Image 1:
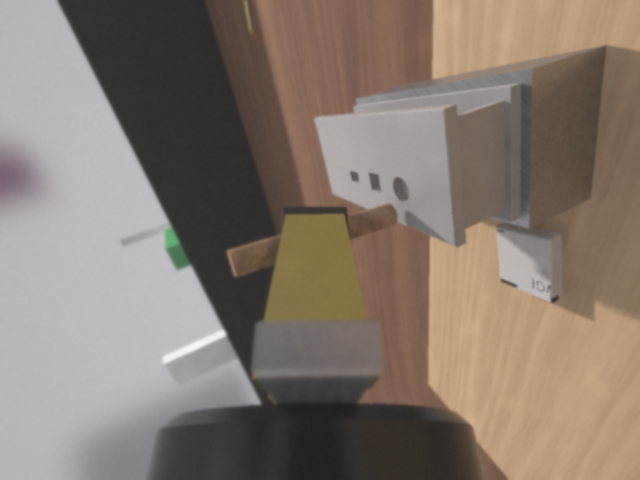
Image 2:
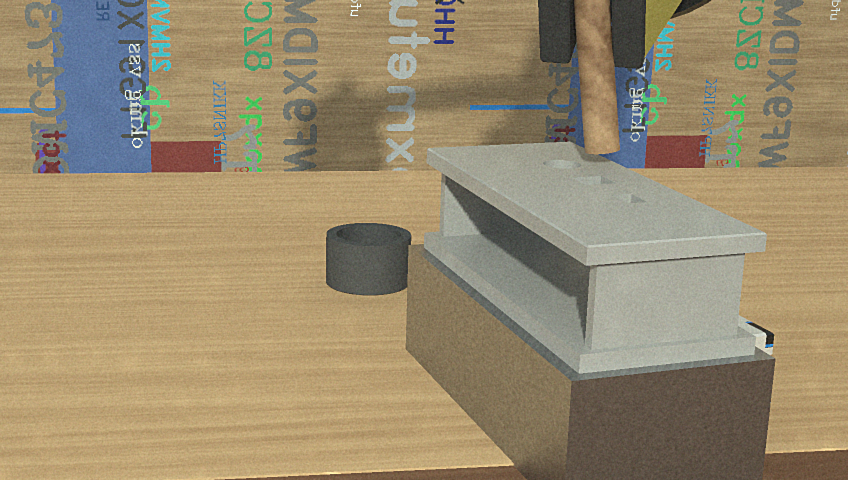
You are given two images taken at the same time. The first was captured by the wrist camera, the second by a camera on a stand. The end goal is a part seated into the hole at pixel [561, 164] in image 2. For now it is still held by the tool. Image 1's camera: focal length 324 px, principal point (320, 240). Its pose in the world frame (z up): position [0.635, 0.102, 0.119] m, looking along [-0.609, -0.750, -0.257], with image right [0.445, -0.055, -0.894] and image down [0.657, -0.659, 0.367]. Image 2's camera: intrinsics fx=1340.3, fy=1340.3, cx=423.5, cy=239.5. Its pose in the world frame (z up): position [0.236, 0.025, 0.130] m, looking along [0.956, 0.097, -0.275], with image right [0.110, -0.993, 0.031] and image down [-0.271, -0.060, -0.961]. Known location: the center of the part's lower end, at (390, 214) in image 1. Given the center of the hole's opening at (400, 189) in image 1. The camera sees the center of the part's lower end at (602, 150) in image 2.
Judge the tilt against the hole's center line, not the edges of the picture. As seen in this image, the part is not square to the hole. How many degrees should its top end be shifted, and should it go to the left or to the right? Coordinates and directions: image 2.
8 degrees, to the right
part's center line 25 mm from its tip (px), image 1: (332, 232)
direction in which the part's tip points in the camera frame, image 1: [0.89, -0.28, 0.36]
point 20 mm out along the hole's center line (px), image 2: (566, 84)
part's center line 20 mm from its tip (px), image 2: (596, 70)
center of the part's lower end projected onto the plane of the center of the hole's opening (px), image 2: (601, 165)
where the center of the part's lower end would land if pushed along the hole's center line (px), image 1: (398, 211)
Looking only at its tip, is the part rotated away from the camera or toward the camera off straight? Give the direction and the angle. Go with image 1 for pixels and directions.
Away from the camera, 6°
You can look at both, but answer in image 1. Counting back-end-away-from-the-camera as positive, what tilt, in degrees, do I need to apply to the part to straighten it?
6 degrees
